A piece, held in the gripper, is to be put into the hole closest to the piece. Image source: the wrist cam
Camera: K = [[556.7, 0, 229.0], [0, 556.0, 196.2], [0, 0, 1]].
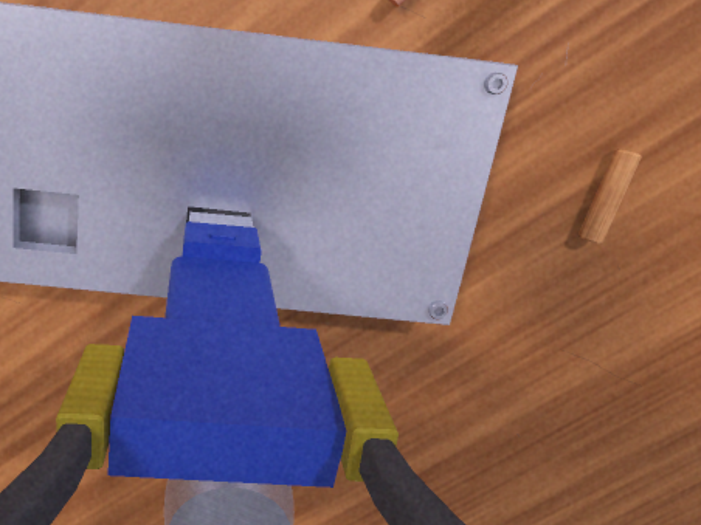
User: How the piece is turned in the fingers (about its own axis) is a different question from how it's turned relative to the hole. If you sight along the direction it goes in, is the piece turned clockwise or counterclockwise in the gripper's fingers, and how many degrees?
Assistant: Clockwise, 3 degrees
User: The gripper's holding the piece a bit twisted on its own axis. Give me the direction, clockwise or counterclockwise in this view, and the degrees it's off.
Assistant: Clockwise, 3°
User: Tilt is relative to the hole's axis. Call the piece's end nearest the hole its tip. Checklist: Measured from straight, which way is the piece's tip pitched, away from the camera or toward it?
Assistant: The tip is pitched 5° toward the camera.
